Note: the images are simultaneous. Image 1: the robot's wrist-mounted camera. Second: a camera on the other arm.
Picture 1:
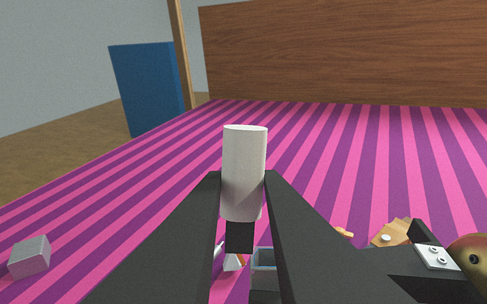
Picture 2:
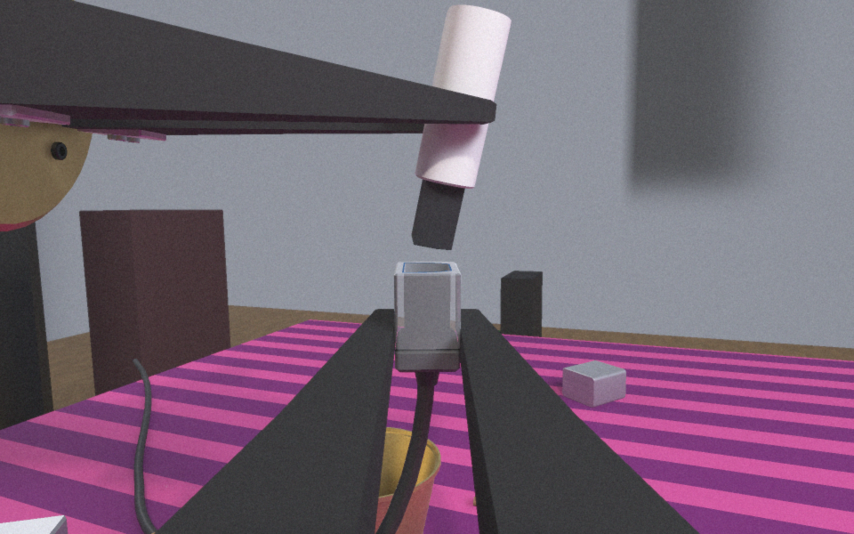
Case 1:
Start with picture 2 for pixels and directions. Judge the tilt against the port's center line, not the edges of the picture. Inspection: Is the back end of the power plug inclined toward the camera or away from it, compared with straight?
The back end is inclined 4° toward the camera.
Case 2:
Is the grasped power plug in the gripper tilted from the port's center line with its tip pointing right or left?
Left
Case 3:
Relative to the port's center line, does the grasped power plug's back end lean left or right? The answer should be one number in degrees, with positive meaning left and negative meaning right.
-12
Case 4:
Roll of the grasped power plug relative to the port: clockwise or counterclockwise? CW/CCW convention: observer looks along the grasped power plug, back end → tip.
Counterclockwise
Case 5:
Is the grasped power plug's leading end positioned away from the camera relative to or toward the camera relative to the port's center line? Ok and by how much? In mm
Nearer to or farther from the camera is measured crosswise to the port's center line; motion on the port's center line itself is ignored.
Away, 14.4 mm
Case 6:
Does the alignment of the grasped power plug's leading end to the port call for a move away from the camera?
No
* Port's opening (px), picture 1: [268, 257]
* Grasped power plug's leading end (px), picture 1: [238, 247]
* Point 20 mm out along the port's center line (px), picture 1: [269, 223]
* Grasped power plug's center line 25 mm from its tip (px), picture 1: [241, 198]
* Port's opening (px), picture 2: [426, 267]
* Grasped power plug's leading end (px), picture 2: [430, 243]
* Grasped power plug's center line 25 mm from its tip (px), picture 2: [450, 151]
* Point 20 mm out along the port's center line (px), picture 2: [426, 185]
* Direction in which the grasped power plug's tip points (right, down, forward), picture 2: [-0.20, 0.95, 0.23]
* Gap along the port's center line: 4.1 mm
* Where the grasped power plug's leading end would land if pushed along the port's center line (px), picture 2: [430, 258]
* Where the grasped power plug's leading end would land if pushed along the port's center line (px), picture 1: [238, 254]
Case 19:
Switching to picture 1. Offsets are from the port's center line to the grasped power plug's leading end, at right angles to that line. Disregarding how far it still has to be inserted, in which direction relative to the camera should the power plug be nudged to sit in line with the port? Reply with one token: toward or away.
toward
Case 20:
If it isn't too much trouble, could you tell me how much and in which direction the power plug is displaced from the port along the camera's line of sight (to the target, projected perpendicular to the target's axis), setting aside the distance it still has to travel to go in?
1.7 mm away from the camera
